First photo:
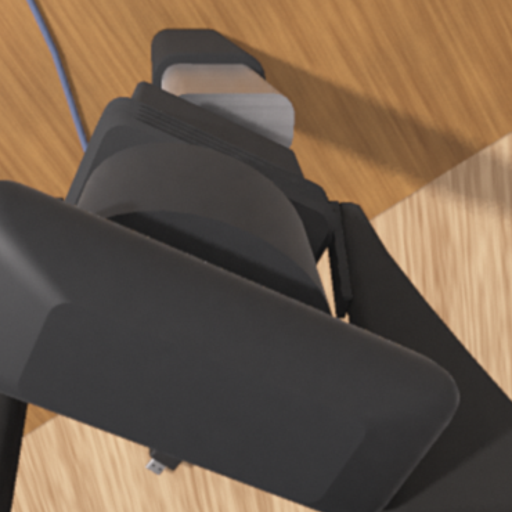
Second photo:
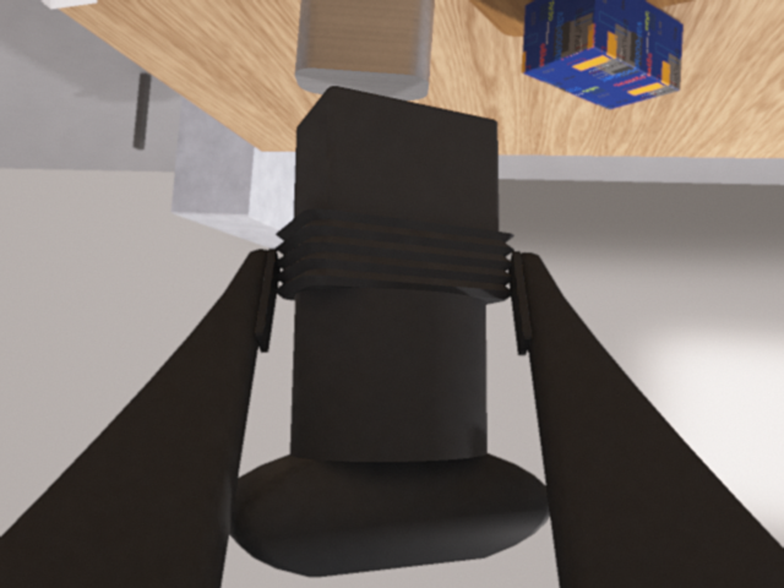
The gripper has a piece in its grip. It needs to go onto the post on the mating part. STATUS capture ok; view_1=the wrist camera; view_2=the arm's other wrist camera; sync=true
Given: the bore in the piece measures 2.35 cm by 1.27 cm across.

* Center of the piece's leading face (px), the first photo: (197, 163)
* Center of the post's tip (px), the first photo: (230, 126)
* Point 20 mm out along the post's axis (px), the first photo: (243, 151)
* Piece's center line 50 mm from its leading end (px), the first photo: (195, 311)
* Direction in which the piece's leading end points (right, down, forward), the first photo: [0.01, -0.41, 0.91]
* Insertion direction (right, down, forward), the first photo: [-0.05, -0.34, 0.94]
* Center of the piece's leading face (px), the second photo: (395, 124)
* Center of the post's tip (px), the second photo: (362, 85)
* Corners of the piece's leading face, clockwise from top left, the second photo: (329, 83), (501, 119), (446, 155), (294, 128)
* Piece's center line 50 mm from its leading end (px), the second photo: (391, 441)
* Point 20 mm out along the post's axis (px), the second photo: (353, 202)
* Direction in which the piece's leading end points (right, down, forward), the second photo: [0.01, -0.99, 0.14]
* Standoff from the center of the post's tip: 7.8 mm
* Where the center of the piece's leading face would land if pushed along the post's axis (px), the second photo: (399, 76)
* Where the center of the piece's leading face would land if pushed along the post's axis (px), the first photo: (194, 153)
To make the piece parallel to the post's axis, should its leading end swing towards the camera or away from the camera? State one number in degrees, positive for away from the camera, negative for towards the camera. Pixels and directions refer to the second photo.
-5
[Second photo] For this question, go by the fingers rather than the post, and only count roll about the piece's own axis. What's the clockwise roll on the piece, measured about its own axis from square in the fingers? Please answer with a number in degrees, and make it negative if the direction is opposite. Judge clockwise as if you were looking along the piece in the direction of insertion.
25
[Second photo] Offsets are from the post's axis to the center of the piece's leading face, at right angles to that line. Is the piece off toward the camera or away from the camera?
toward the camera
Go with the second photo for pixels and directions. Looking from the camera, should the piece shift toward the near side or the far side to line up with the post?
Far side
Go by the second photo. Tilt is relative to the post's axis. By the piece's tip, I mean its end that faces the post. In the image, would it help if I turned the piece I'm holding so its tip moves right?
Yes
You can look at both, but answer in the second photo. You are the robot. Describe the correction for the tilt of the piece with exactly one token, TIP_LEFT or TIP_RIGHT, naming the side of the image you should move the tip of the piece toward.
TIP_RIGHT
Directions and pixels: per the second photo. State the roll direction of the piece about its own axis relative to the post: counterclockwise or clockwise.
Clockwise
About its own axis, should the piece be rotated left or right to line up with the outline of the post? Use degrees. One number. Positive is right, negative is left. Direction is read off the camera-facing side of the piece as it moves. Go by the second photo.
-25
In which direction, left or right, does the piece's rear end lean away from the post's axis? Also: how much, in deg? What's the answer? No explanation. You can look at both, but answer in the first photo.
Left, 4°
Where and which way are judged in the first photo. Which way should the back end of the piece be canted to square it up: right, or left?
It should be canted right.
